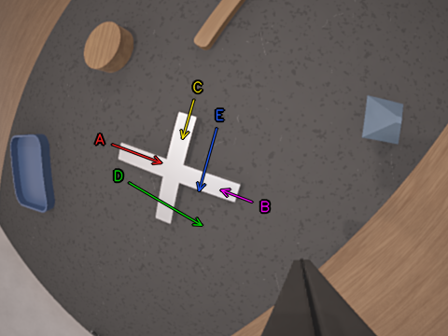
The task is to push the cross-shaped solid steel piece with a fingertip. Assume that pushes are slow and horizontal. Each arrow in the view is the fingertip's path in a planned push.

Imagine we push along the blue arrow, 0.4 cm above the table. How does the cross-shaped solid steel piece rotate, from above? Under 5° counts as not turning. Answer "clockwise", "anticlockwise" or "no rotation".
clockwise
